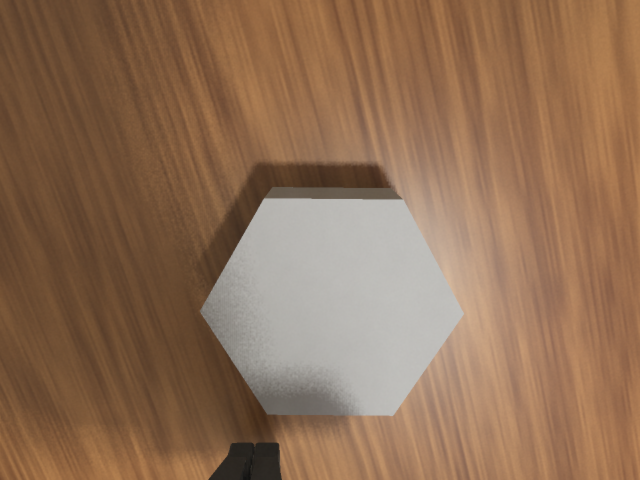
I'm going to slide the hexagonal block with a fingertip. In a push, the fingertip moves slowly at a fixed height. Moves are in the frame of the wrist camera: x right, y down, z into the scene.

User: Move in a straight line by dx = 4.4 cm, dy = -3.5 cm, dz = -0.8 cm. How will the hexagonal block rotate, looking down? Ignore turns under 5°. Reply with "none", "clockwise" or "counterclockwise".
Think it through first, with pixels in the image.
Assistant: The push goes from (255, 458) to (390, 361).
In the image, it goes mostly right.
The center of mass is at (331, 298).
The push's line passes below the center of mass.
Pushing right, below the center of mass, turns it counterclockwise.
Answer: counterclockwise
